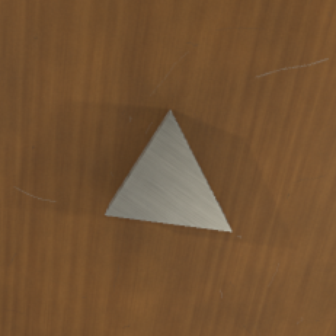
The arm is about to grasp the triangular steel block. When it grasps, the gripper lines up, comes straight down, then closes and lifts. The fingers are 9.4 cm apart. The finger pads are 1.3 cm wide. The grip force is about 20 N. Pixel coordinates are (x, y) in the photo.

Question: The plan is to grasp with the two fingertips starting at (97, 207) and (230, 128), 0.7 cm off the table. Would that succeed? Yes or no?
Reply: Yes
